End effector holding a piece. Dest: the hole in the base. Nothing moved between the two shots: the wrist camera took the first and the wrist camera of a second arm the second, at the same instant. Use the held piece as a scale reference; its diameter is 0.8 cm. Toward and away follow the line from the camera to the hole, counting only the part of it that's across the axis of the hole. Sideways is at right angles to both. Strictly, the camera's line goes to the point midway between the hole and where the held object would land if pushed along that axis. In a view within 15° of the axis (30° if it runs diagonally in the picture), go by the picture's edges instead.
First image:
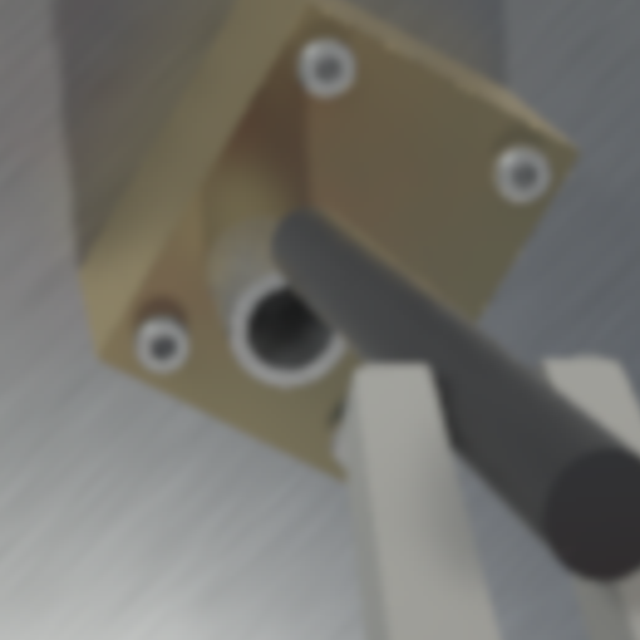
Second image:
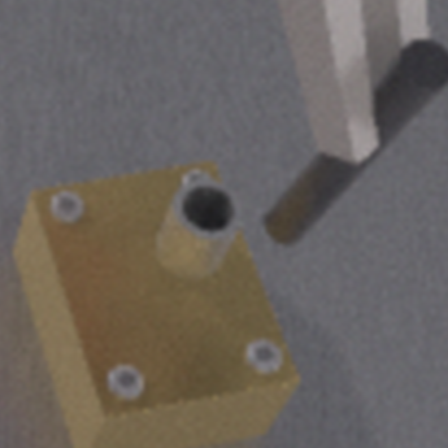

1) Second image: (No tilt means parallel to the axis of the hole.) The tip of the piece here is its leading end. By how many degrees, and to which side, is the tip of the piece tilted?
5.9° to the left
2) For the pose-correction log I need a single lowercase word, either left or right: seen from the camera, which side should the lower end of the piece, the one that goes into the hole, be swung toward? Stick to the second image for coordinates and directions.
right
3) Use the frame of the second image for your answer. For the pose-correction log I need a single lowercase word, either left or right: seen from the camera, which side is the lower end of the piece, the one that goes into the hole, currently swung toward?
left
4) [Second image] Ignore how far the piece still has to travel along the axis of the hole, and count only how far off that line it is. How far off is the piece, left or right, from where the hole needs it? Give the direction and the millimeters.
13 mm right
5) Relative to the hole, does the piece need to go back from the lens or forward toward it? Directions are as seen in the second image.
Back from the lens, 3 mm.
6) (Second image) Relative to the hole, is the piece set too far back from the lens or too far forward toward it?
Too far forward toward the lens, 3 mm.
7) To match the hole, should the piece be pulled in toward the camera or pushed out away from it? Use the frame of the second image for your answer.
Pushed out
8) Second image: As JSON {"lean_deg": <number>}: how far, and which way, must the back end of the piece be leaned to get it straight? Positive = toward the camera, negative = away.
{"lean_deg": -5.4}
